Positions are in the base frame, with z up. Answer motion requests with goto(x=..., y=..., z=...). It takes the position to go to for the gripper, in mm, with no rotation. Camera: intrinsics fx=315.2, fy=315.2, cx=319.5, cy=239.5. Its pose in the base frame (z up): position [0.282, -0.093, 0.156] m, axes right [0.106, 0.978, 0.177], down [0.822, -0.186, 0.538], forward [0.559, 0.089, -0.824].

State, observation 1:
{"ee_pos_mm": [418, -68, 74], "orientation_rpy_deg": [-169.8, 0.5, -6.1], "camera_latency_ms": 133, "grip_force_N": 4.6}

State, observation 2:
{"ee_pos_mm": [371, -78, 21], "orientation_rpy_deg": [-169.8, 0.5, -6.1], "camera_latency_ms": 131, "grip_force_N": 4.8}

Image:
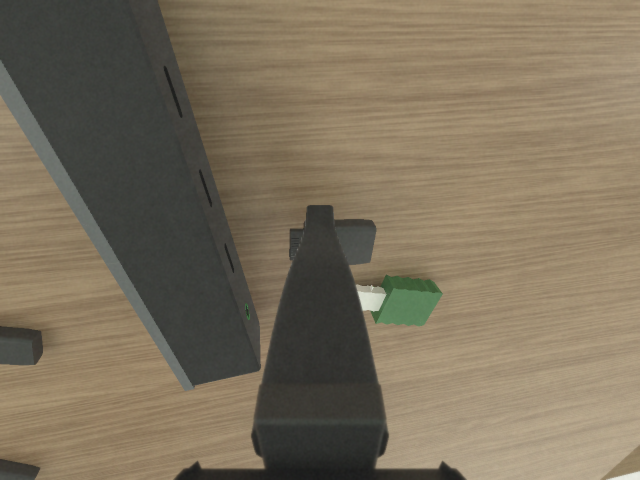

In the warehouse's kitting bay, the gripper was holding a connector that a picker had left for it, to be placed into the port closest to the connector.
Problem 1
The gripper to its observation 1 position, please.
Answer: goto(x=418, y=-68, z=74)
